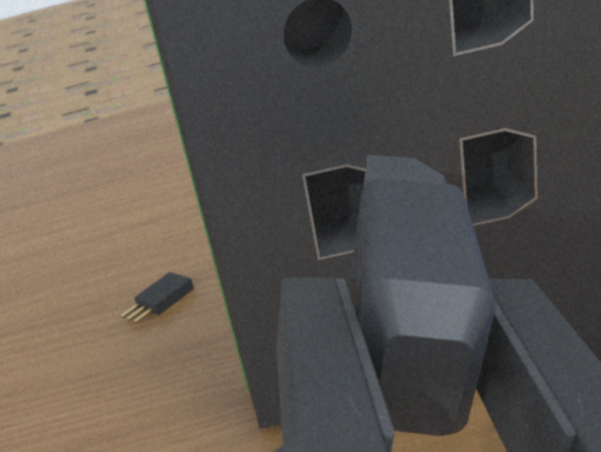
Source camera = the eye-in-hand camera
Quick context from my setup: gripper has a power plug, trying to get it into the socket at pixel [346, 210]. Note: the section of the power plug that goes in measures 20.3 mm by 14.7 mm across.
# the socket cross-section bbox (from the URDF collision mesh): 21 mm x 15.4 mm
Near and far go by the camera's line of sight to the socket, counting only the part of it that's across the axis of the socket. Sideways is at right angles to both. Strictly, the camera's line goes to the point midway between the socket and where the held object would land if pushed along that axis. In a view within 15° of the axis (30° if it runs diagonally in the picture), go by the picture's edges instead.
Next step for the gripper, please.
Swing the power plug's back end 9 degrees right and 6 degrees farther from the camera, pivoting on its tip. Roll it 14 degrees counterclockwise, as seen from its back end. Move the power plug 10.2 mm left and 7.4 mm farther from the camera. Then guide it straight in.

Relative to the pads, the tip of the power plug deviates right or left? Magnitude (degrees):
right, 10 degrees
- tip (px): [399, 206]
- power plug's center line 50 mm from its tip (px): [417, 355]
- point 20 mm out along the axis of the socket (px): [364, 253]
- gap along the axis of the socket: 21.8 mm
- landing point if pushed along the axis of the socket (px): [375, 163]
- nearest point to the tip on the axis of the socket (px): [365, 257]
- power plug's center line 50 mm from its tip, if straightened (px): [483, 359]
